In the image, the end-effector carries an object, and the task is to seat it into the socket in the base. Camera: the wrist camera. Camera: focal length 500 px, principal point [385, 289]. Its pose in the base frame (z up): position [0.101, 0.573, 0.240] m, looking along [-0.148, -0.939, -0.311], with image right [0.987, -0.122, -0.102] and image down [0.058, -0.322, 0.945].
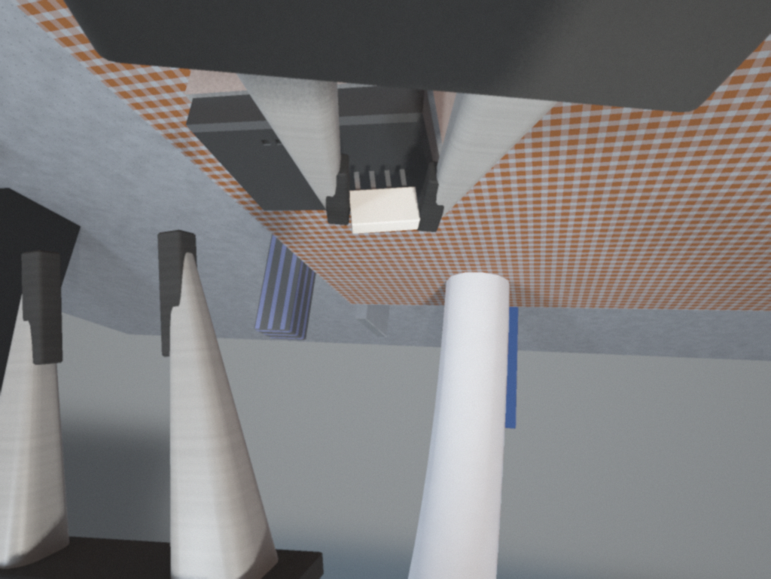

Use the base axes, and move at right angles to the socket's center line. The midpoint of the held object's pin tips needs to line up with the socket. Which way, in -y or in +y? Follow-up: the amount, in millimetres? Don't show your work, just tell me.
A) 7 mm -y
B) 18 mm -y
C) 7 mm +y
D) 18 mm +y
C
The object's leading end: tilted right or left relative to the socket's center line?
Left
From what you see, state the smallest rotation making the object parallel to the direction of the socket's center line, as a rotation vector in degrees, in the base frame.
[1, -12, 0]
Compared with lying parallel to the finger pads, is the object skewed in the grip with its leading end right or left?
Left
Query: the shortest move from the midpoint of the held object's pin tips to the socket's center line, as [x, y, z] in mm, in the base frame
[-31.0, 7.3, 0.0]
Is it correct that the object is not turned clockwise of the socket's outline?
No
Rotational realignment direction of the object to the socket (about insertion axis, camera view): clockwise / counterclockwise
counterclockwise
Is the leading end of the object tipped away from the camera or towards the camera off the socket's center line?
Away
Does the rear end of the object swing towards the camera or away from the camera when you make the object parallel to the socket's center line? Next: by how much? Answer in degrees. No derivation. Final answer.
Away, 4.9°
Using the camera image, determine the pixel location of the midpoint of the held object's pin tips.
[379, 172]
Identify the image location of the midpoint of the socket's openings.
[286, 141]
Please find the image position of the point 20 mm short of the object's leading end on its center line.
[385, 225]
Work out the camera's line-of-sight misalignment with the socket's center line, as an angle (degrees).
57.6°
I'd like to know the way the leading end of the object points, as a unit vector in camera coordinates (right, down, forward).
[-0.11, -0.93, 0.35]
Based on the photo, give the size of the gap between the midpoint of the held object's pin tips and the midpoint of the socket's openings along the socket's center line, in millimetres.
6 mm
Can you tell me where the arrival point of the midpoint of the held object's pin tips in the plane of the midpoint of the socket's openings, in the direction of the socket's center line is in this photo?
[381, 156]
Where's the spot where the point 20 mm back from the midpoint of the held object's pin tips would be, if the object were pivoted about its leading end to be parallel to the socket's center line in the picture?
[372, 226]
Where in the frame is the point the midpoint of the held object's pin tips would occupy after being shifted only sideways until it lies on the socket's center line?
[283, 157]
